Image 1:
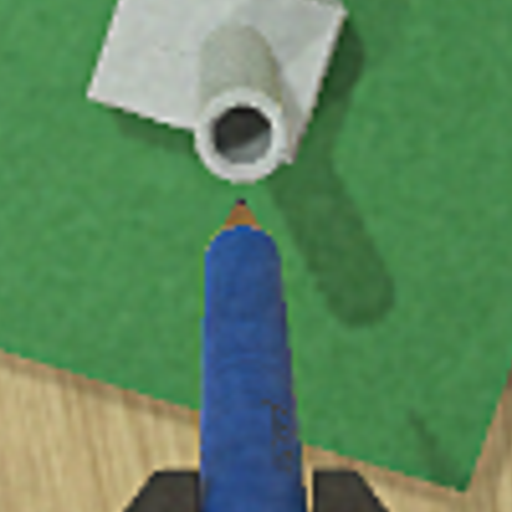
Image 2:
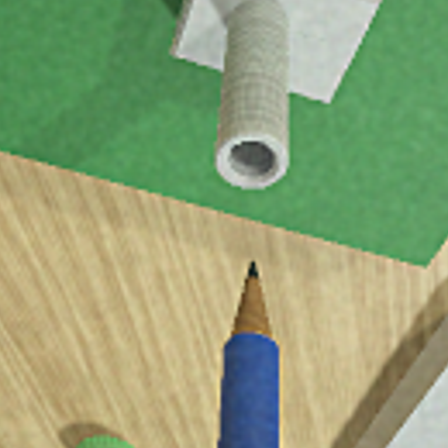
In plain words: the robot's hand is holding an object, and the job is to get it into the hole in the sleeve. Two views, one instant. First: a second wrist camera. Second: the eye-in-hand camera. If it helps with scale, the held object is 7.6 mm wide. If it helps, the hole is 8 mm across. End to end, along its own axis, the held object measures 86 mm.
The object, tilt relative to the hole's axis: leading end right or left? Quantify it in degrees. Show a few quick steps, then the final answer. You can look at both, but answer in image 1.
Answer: Leading end at x=240, y=200
50 mm back along its center line: x=250, y=447
If it were straight, that would be at x=260, y=427
The difference has a component of 11.3 px left
At about 13.45 px/mm, that's 11.3 / 13.45 = 0.8 mm
Its back end leans asin(0.8 / 50) = 1° that way, so its leading end points right
So: 1° right
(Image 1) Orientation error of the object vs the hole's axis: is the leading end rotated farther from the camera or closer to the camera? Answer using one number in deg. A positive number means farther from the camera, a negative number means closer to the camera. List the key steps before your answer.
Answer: If it were straight, the object would be seen about 19° from end-on
It's seen about 21° from end-on
Its back end leans 21 - 19 = 2° farther from the camera, so its leading end points closer to the camera
So: -2
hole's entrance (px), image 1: x=243, y=136
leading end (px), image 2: x=253, y=262
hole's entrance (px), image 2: x=251, y=162
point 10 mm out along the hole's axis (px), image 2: x=249, y=203
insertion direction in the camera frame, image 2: [0.04, -0.71, 0.70]
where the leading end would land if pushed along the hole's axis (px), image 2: x=257, y=161
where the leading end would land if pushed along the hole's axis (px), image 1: x=235, y=139
